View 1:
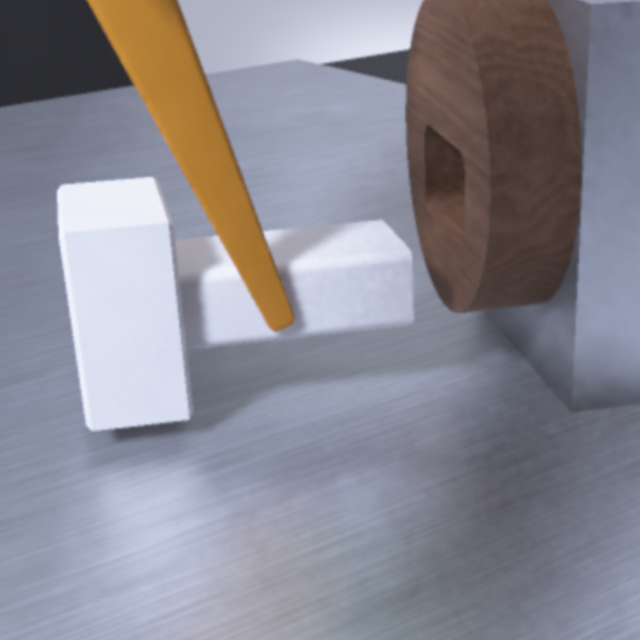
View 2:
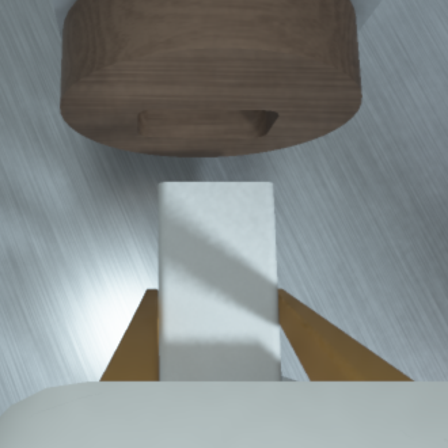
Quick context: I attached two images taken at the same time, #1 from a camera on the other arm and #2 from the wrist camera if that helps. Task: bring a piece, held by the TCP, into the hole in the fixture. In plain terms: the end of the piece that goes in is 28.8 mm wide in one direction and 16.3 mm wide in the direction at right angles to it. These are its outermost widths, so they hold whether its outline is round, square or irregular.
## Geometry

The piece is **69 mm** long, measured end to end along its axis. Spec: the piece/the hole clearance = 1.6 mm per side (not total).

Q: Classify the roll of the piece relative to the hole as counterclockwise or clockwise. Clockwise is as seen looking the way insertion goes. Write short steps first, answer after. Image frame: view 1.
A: Across its tip, its midline runs from (395, 233) to (397, 307)
Matched to the hole, that would run from (395, 234) to (397, 307)
So it's rolled about 2° counterclockwise
Answer: counterclockwise
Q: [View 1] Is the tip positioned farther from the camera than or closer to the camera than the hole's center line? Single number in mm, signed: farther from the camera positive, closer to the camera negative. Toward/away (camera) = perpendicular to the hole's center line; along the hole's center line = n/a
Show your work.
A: View 1: tip at (396, 271), hole at (443, 183)
View 2: tip at (213, 189), hole at (205, 124)
Let g be the gap along the axis, d the offset away from view 1's camera, and s the offset downward in view 1
s ≈ 17.4 mm
In view 1 it looks 11.5 mm out along the axis: 0.97 g + 0.26 d - 0.01 s = 11.5
In view 2 it looks 1.7 mm across the axis (right is positive): -0.98 d + 0.18 s = 1.7
Solving: g = 11.6 mm, d = 1.5 mm
Answer: 1.5
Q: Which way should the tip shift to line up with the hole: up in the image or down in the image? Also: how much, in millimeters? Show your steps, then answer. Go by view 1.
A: Tip at (396, 271), hole at (443, 183)
Gap along the axis ≈ 11.7 mm
Pushed straight in, it lands at (448, 265)
Its miss has a component of 82.4 px down in the image
Scale that way ≈ 4.74 px/mm
Offset = 82.4 / 4.74 = 17.4 mm
Answer: up, 17.4 mm
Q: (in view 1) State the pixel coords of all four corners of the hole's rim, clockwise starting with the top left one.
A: (424, 121), (465, 155), (464, 249), (425, 207)
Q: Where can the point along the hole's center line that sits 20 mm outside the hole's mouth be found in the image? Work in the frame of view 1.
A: (352, 191)
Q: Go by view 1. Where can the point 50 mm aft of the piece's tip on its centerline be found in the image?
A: (163, 295)
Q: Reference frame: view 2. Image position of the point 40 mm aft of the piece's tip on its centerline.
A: (216, 348)
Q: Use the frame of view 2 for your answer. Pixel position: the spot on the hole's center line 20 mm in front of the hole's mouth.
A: (207, 207)
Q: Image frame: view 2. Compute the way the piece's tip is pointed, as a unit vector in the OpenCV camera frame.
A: [0.00, -0.98, 0.21]
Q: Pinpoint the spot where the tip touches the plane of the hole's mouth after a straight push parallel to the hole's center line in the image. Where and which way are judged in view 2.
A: (212, 146)
